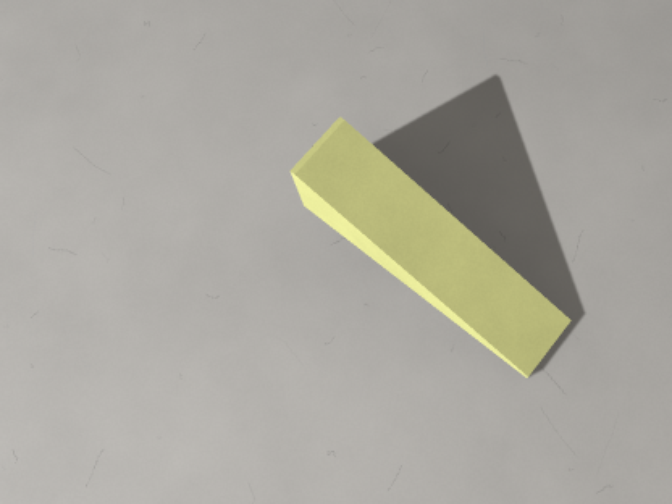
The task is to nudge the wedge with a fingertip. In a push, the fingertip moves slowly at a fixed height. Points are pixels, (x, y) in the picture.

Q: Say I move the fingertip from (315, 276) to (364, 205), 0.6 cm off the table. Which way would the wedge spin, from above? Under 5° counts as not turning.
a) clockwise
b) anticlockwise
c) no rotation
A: a
